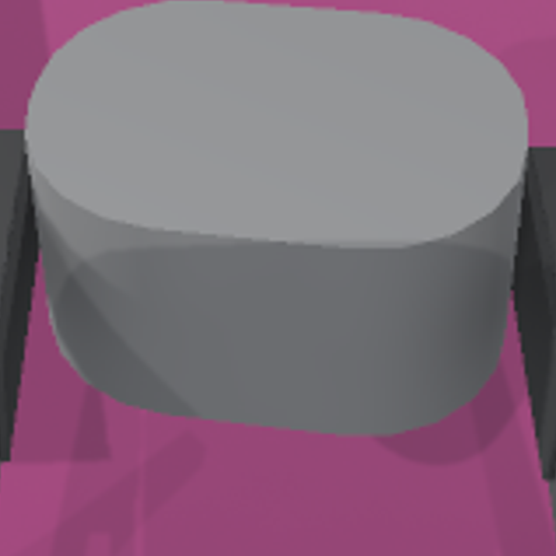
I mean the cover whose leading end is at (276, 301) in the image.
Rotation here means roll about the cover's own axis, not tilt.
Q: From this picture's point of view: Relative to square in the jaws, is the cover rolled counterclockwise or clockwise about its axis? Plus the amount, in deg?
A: 8 degrees clockwise
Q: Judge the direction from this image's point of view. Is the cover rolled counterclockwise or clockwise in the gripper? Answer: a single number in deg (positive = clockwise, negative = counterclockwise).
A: +8
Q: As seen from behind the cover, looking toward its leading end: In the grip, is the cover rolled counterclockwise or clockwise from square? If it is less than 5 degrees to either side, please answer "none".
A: clockwise
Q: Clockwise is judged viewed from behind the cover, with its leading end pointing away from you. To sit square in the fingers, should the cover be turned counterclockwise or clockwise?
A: counterclockwise
